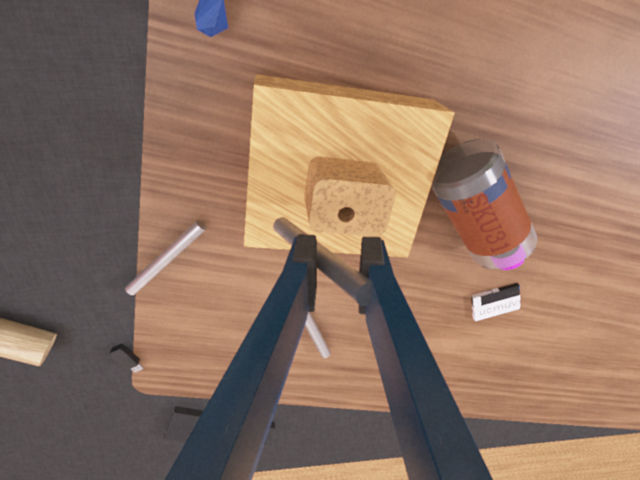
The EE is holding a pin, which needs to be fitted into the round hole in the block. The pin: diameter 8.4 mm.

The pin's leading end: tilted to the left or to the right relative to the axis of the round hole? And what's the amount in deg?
22° left
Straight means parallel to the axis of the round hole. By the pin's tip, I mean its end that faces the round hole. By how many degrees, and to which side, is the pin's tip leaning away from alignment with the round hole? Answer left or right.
22 degrees, left
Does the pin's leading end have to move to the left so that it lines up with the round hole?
no
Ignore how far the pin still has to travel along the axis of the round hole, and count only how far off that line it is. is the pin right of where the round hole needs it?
no
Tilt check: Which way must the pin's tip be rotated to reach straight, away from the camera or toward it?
The tip must be rotated 6° toward the camera.
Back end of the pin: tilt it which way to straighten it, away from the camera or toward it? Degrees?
Away from the camera, 6°
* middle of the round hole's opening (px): (346,214)
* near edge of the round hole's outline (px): (345,207)
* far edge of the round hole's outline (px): (347,222)
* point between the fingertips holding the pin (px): (338,262)
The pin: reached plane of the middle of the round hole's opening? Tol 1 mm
no
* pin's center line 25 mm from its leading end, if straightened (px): (283,254)
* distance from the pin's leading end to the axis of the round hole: 32.2 mm
